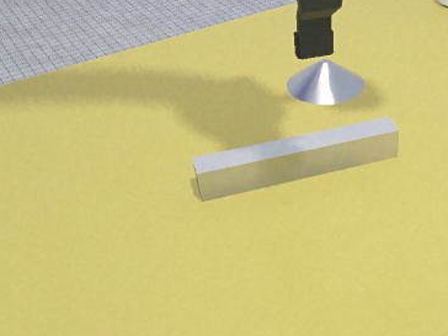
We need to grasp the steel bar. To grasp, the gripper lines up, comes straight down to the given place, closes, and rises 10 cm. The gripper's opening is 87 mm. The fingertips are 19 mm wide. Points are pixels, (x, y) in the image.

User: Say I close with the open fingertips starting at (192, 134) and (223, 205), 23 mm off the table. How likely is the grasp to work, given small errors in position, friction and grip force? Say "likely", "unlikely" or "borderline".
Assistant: borderline
